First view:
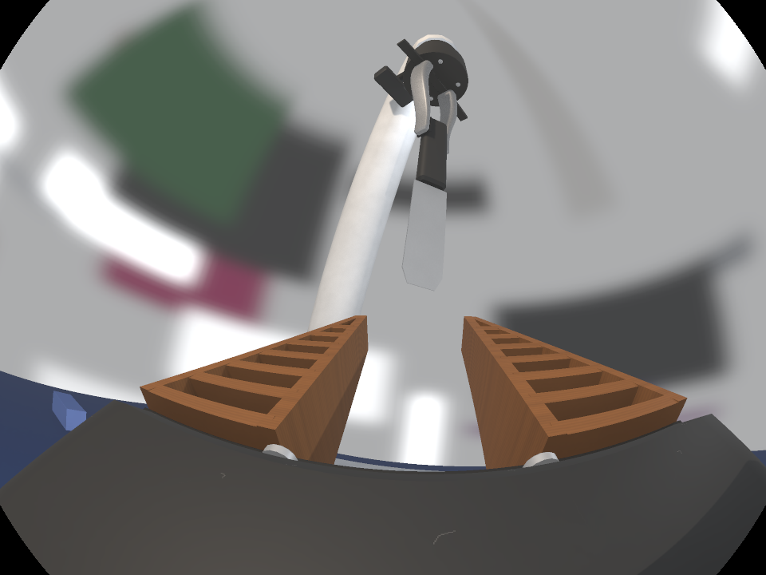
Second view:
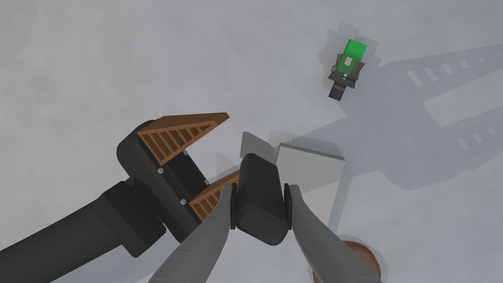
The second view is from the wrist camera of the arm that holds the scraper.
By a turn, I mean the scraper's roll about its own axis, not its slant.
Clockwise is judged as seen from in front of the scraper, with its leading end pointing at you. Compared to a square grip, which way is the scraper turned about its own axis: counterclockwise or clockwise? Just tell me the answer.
counterclockwise

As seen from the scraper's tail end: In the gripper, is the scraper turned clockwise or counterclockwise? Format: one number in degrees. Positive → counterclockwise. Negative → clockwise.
-29.2

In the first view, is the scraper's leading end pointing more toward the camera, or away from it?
toward

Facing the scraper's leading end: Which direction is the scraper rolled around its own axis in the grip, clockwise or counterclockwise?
counterclockwise

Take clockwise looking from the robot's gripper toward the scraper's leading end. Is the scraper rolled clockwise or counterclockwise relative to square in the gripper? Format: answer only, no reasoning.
clockwise
